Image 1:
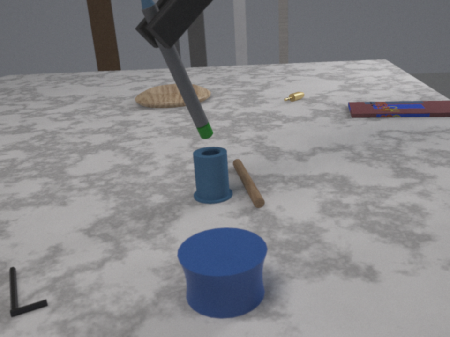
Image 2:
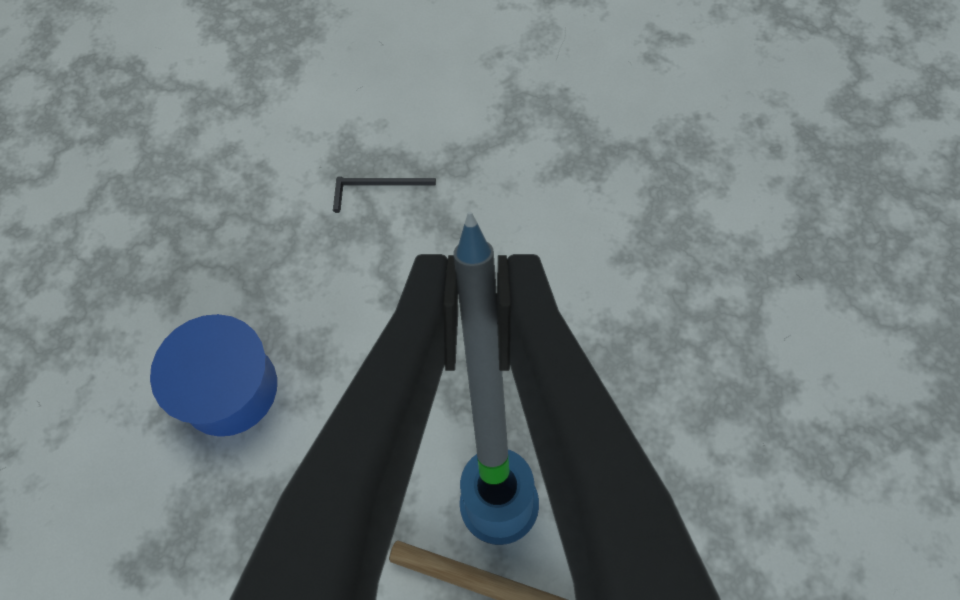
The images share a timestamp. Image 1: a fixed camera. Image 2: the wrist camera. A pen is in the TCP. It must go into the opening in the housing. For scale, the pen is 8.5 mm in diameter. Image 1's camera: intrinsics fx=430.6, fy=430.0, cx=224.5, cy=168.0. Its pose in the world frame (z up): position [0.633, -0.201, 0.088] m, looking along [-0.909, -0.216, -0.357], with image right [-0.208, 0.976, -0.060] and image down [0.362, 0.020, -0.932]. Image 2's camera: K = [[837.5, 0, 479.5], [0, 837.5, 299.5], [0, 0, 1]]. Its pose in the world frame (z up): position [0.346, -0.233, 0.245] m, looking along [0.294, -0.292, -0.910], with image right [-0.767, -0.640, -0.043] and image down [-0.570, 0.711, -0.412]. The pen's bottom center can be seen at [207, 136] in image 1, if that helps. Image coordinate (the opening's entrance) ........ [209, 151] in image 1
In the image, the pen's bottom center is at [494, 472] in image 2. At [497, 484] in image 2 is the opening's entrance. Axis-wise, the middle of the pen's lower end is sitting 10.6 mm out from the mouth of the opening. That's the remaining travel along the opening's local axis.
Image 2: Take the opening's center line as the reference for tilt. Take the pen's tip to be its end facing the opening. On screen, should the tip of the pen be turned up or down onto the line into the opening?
up
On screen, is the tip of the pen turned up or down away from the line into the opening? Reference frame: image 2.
down
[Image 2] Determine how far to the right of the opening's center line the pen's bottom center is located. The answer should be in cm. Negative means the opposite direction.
-0.1
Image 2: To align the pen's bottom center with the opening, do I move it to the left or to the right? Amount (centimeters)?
0.1 cm right
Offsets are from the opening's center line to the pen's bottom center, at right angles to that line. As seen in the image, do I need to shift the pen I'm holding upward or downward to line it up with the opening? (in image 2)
downward
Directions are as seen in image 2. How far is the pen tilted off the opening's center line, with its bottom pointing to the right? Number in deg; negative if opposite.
+1
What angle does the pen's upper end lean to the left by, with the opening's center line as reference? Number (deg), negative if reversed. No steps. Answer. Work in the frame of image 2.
+1
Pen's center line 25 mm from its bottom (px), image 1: [191, 101]
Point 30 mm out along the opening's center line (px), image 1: [206, 105]
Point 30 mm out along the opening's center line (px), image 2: [494, 459]
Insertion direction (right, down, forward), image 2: [0.04, 0.41, 0.91]
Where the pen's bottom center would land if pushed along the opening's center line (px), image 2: [495, 481]
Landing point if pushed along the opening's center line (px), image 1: [208, 152]
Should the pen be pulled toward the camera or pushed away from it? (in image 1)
pushed
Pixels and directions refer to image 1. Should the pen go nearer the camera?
No
